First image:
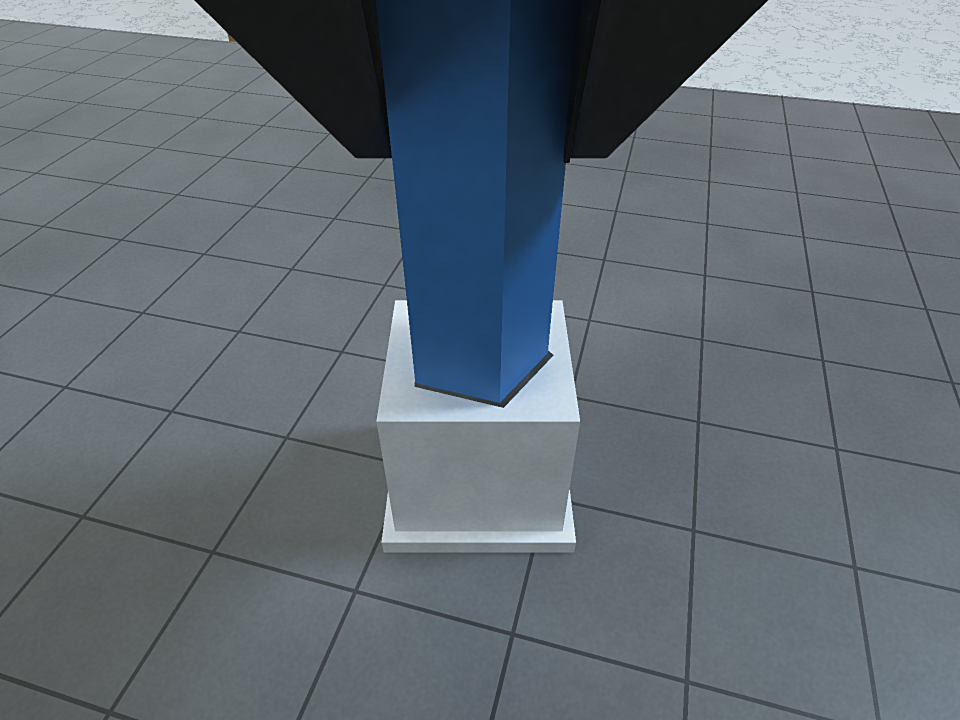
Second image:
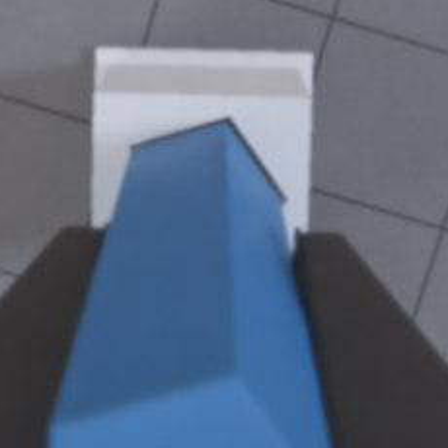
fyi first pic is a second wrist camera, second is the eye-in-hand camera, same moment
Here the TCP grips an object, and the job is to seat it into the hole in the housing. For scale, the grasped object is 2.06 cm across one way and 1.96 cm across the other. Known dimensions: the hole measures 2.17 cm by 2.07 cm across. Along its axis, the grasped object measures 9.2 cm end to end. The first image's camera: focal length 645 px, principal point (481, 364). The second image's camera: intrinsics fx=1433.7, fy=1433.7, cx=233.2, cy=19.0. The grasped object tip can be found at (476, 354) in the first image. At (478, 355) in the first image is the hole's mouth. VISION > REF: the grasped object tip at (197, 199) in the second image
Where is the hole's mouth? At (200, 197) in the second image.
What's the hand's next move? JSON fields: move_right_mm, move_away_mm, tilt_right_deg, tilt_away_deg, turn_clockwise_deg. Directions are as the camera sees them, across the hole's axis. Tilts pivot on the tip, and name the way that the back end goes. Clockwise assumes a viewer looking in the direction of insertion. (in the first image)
{"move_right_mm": 0.3, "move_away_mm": 0.1, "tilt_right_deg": 0, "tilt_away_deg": 0, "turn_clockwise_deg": 0}
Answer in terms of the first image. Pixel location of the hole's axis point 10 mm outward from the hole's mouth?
(478, 302)
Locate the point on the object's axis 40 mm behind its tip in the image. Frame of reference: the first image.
(473, 84)
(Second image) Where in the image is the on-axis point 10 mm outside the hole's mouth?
(199, 216)
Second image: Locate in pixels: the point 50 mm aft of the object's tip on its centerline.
(191, 322)
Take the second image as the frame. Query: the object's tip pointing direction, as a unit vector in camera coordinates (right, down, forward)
[-0.01, -0.11, 0.99]
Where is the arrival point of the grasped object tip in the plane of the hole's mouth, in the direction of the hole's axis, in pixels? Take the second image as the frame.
(197, 198)
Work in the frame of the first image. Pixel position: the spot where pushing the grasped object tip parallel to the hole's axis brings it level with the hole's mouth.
(476, 355)
